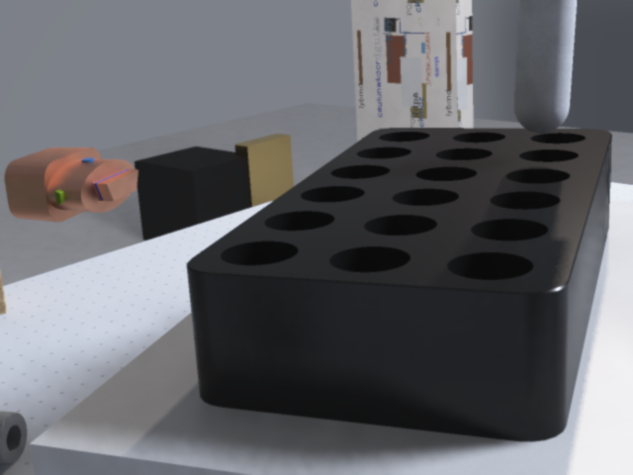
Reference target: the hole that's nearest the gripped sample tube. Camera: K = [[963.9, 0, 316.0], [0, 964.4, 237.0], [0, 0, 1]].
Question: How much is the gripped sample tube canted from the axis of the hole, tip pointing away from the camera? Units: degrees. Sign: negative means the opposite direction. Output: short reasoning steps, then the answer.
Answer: If it were straight, the gripped sample tube would be seen about 79° from end-on
It's seen about 77° from end-on
Its tail end leans 79 - 77 = 2° towards the camera, so its tip points away from the camera
Answer: 2

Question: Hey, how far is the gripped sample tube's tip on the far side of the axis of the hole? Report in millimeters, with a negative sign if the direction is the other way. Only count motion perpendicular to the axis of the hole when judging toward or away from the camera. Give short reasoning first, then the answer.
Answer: Tip at (539, 132), hole at (548, 155)
Gap along the axis ≈ 8.3 mm
Pushed straight in, it lands at (539, 158)
Its miss has a component of 2.8 px towards the camera
Scale that way ≈ 0.71 px/mm
Offset = 2.8 / 0.71 = 3.9 mm
Answer: -3.9

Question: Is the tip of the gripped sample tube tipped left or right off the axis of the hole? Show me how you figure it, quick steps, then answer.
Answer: Tip at (539, 132)
30 mm back along its center line: (545, 33)
If it were straight, that would be at (540, 33)
The difference has a component of 4.9 px right
At about 3.44 px/mm, that's 4.9 / 3.44 = 1.4 mm
Its tail end leans asin(1.4 / 30) = 3° that way, so its tip points left
Answer: Left

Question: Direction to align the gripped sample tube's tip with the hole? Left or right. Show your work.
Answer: Tip at (539, 132), hole at (548, 155)
Gap along the axis ≈ 8.3 mm
Pushed straight in, it lands at (539, 158)
Its miss has a component of 9.0 px left
Scale that way ≈ 3.28 px/mm
Offset = 9.0 / 3.28 = 2.7 mm
Answer: Right

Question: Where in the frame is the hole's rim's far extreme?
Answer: (548, 149)

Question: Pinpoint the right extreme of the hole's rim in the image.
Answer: (578, 155)

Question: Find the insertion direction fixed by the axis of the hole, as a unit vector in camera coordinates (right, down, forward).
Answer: [0.06, 0.95, 0.29]

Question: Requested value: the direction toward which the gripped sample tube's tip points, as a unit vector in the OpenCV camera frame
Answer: [0.02, 0.94, 0.34]
